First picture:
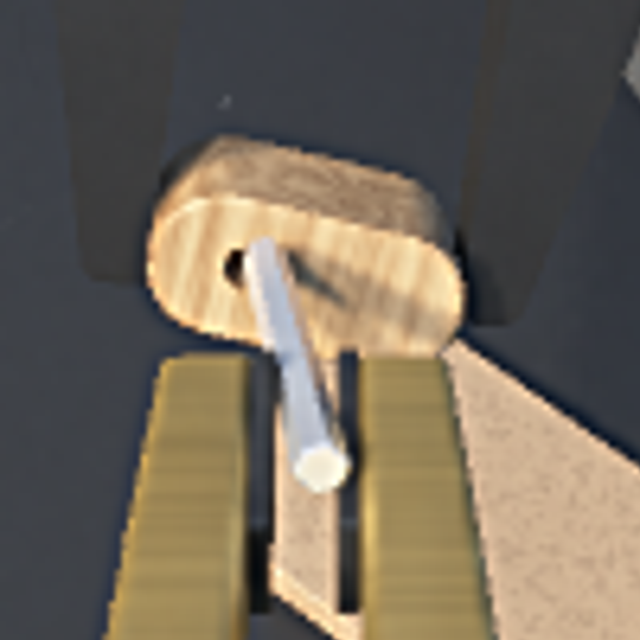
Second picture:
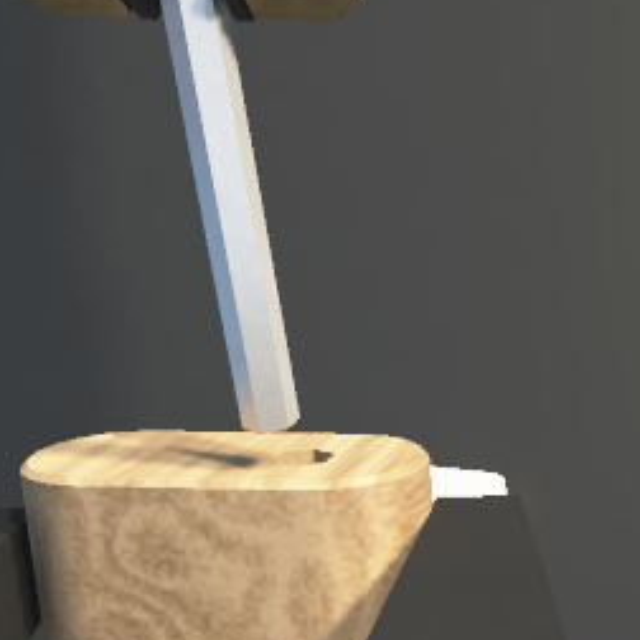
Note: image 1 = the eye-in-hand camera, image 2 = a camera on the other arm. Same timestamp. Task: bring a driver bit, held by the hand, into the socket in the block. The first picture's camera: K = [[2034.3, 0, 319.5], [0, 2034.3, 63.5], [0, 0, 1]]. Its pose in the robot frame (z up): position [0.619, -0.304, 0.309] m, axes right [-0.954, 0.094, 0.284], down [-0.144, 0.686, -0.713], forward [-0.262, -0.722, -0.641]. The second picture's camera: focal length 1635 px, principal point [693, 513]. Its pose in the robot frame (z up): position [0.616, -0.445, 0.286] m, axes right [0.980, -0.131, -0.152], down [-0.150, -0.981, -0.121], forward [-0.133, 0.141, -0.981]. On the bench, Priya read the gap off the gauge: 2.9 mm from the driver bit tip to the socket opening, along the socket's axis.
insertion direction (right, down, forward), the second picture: [0.02, 0.95, 0.30]
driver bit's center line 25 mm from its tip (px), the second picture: [200, 39]
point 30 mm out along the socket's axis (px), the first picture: [248, 429]
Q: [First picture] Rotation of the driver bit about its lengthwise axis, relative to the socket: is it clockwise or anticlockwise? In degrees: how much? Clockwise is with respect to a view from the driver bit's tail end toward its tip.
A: Hard to tell from this view: somewhere between 23 degrees clockwise and 14 degrees anticlockwise. I'd look again from closer, or from another side.
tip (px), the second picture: [271, 426]
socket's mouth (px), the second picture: [302, 457]
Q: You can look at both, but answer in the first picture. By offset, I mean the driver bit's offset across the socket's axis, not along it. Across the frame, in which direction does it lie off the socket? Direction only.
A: right
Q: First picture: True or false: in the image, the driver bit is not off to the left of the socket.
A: True
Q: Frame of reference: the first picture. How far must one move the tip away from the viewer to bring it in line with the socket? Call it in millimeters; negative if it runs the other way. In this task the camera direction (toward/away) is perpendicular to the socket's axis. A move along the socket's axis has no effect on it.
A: 2.3
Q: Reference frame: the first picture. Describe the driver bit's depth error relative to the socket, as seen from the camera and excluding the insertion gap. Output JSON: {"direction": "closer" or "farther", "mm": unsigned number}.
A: {"direction": "closer", "mm": 2.3}
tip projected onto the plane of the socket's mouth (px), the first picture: [263, 243]
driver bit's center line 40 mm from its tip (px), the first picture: [316, 450]
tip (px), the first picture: [264, 256]
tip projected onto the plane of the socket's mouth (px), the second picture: [275, 468]
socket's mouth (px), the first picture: [246, 268]
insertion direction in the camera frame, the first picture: [-0.04, -0.30, 0.95]
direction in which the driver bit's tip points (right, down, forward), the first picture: [-0.11, -0.23, 0.97]
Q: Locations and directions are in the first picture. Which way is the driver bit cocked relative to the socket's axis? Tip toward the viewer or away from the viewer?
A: away
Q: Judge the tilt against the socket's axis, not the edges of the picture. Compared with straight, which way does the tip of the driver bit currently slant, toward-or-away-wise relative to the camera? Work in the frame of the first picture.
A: Away from the camera
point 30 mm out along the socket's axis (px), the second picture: [261, 0]
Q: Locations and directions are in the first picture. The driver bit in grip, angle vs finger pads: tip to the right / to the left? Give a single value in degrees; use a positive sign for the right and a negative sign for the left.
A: -7
